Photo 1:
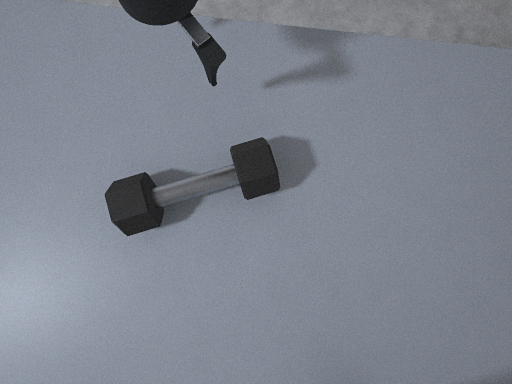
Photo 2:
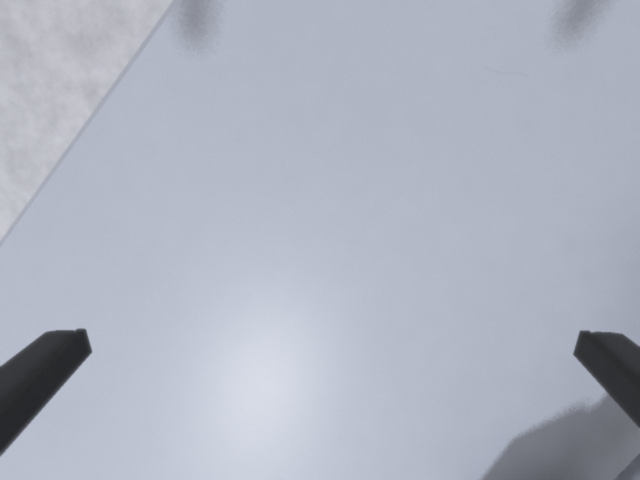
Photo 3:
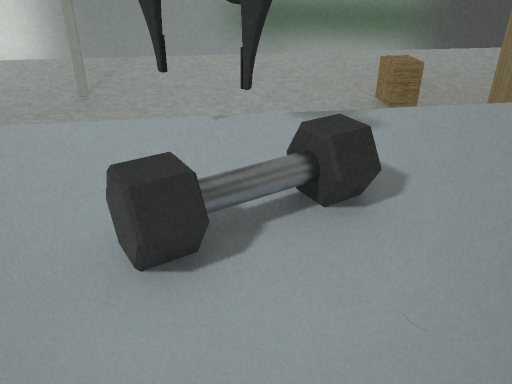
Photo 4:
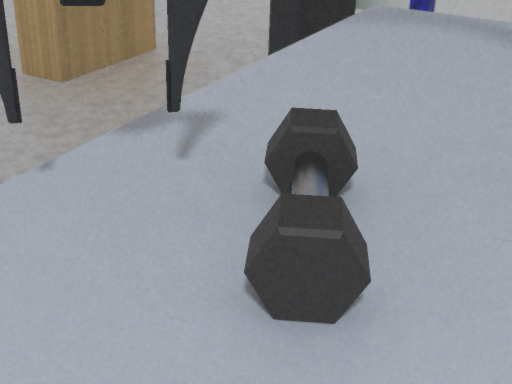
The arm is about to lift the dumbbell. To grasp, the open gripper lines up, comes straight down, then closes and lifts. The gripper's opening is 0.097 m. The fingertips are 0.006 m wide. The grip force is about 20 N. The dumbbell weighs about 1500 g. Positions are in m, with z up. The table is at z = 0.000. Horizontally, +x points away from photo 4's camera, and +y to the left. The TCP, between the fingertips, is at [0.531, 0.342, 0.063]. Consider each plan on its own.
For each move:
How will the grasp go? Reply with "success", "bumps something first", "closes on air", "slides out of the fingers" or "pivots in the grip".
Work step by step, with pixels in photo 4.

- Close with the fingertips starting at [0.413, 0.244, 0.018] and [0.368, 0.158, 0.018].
Open fingertips: [235, 272] and [405, 325]
Their height above the table: 0.018 m
Way in: clear.
The fingers overlap it by 0.040 m from their tips.
They meet a corner or a slope.
That's too steep for friction to hold.
Answer: slides out of the fingers

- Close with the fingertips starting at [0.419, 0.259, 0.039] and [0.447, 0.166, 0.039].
Open fingertips: [208, 232] and [369, 213]
Their height above the table: 0.039 m
Way in: clear.
The fingers overlap it by 0.019 m from their tips.
They meet a corner or a slope.
That's too steep for friction to hold.
Answer: slides out of the fingers
